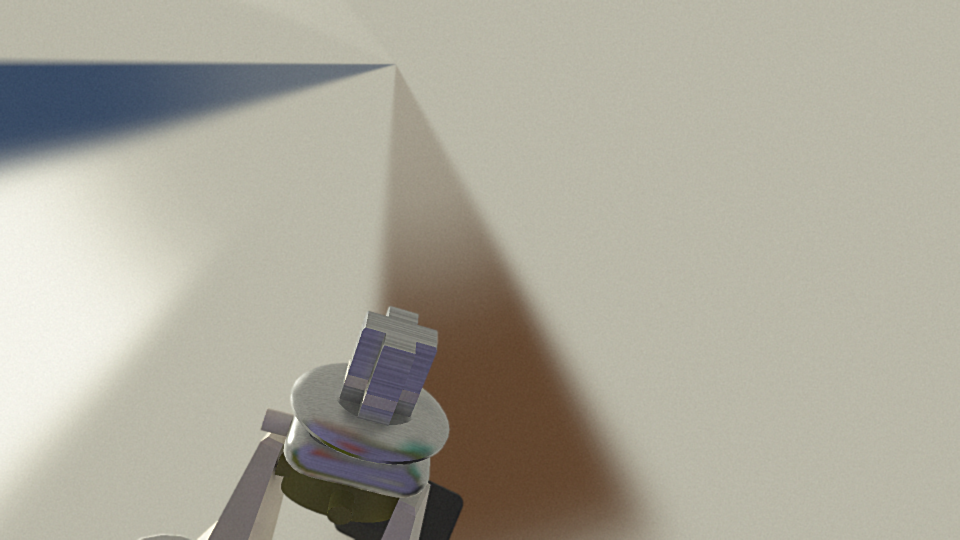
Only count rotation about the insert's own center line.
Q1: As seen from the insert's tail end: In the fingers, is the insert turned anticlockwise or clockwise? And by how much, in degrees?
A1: 16.3° clockwise
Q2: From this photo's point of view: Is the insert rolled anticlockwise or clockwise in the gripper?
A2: anticlockwise
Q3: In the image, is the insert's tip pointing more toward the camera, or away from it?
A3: toward
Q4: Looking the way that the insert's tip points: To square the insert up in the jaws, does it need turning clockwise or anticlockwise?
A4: anticlockwise
